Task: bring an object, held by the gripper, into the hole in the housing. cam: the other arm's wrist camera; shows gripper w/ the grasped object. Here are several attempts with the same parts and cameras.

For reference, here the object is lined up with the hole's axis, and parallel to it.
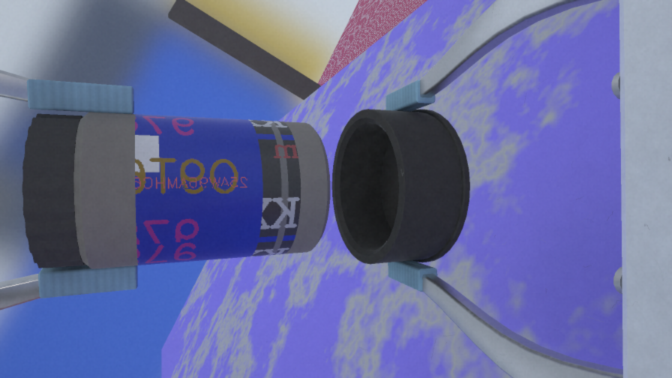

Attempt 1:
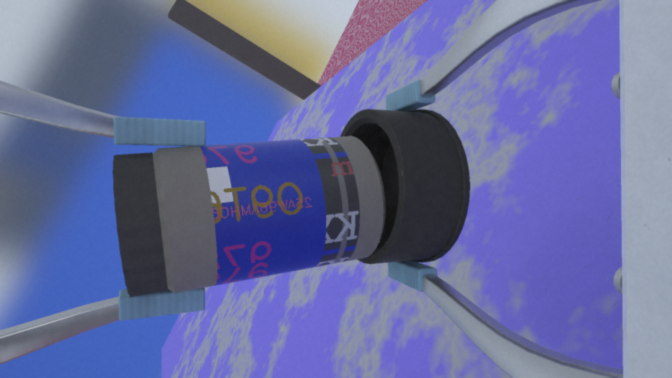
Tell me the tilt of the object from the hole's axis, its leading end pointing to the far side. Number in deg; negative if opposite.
-1
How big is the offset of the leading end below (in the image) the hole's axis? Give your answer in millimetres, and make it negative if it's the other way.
+4.3
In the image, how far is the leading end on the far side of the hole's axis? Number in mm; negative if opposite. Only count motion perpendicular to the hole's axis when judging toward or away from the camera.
+0.2
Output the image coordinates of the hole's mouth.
(362, 186)
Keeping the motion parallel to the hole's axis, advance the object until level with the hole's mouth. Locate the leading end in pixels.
(362, 196)
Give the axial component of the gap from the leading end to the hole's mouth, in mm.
2.3 mm

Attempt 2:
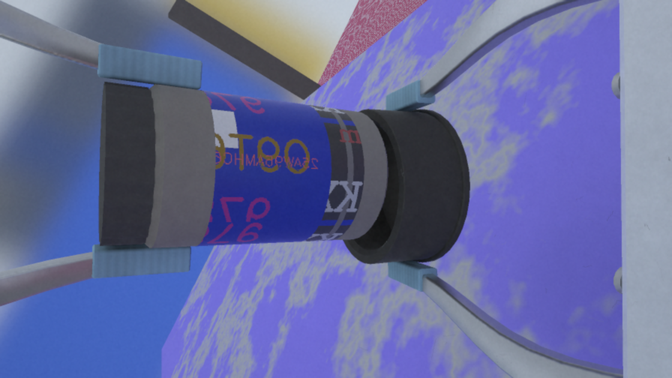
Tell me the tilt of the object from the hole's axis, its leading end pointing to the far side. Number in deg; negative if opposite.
+7
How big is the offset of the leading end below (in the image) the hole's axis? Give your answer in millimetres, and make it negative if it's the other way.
-4.7
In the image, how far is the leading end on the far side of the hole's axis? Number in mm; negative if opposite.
-5.6
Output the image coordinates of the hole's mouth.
(362, 186)
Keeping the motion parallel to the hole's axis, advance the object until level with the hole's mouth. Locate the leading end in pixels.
(368, 175)
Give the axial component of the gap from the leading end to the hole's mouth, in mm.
7.4 mm

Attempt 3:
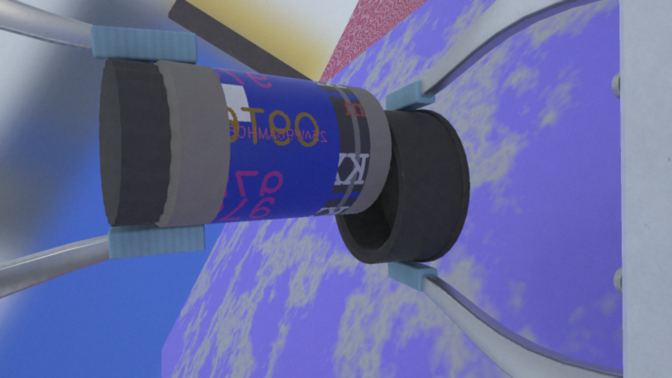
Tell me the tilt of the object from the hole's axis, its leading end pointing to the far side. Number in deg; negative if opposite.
+11
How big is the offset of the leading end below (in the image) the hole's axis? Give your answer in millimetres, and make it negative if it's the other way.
-15.0
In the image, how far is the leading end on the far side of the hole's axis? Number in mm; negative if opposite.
-3.0
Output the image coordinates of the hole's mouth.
(362, 186)
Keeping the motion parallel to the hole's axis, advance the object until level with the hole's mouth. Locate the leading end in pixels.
(365, 151)
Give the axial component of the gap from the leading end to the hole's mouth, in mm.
6.1 mm

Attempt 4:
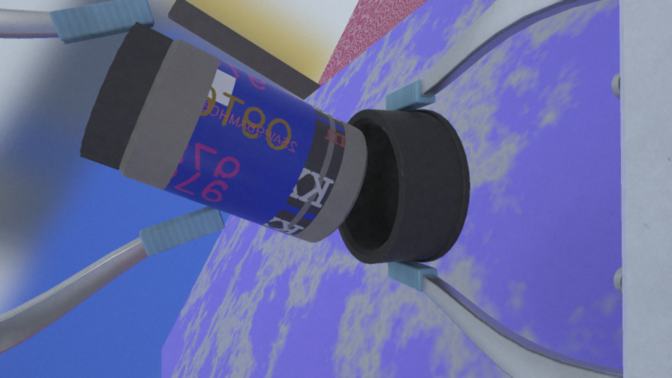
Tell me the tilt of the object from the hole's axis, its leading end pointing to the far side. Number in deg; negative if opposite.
+2
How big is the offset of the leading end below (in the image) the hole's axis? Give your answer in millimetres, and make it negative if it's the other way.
-0.6
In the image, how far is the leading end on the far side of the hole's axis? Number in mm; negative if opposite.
+3.4
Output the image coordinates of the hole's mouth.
(362, 186)
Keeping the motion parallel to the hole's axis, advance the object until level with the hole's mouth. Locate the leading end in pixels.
(358, 185)
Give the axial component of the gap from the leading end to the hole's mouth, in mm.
11.7 mm

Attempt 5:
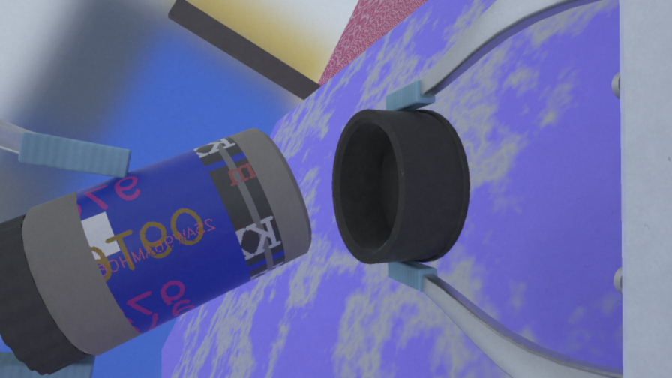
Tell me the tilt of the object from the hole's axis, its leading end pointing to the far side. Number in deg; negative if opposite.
-2
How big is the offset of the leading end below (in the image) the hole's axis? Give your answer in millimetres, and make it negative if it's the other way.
+0.9
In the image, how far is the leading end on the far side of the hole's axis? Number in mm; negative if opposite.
-4.3
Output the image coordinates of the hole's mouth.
(362, 186)
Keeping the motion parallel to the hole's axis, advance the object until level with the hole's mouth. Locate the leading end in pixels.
(366, 188)
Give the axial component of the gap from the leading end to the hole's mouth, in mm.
37.2 mm

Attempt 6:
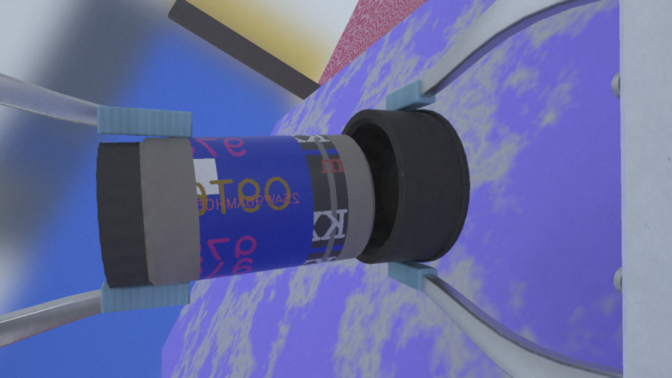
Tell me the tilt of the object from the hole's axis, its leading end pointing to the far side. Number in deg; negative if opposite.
-1
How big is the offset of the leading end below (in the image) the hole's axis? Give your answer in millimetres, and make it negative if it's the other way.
+3.9
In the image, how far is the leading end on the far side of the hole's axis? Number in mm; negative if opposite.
-0.4
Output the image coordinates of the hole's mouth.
(362, 186)
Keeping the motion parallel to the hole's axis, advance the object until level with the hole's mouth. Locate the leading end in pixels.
(362, 195)
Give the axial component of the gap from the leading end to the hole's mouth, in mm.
7.1 mm

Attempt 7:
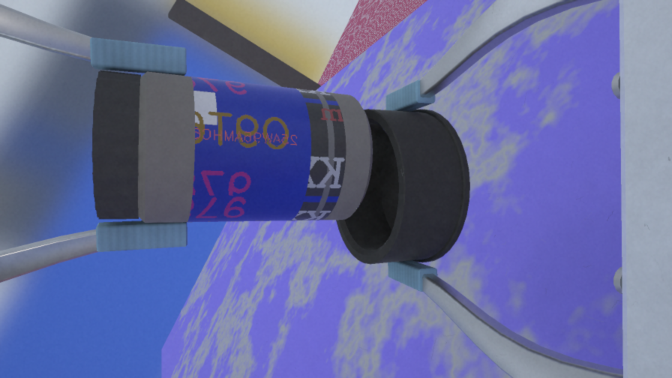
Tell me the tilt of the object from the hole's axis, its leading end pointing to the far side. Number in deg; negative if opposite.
0
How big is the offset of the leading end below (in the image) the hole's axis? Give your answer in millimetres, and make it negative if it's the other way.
-12.3
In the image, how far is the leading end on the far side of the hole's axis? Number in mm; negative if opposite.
-0.3
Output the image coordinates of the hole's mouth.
(362, 186)
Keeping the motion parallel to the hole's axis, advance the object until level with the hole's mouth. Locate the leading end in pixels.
(362, 158)
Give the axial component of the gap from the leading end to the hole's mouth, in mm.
8.3 mm
